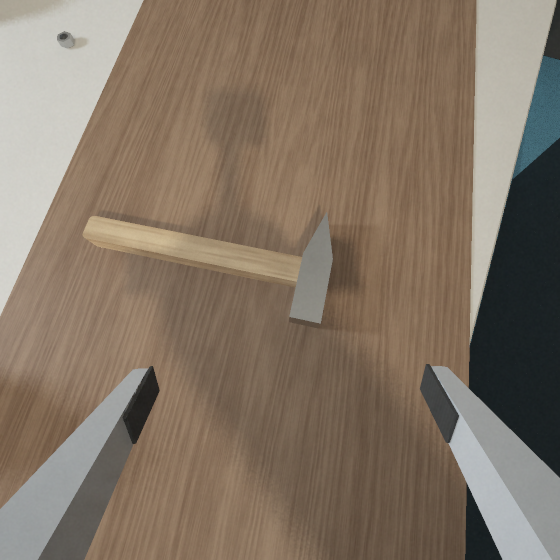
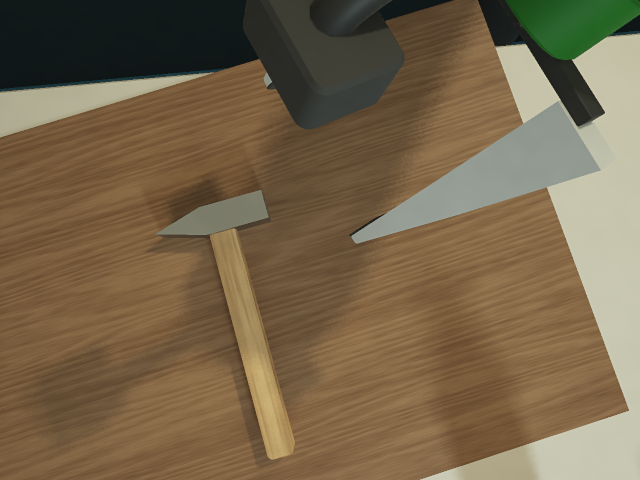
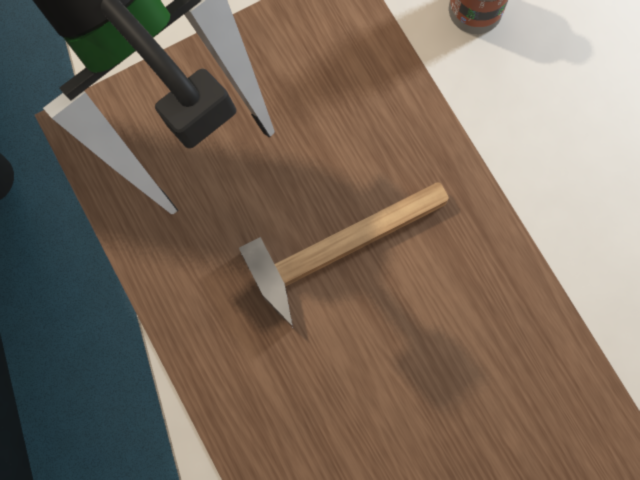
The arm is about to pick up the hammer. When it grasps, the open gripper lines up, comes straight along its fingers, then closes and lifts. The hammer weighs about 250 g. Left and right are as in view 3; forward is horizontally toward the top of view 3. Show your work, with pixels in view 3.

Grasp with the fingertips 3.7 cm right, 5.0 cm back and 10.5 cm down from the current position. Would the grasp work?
Open fingertips: (235, 295) and (314, 229)
Their height above the table: 1.0 cm
Way in: clear.
The fingers overlap it by 2.1 cm from their tips.
Width at the pads: 2.7 cm
Once gripped, the pads press on it about 5° from head-on.
Weight: about 250 g
Center of mass: (278, 272)
The pads can hold that.
Answer: Yes
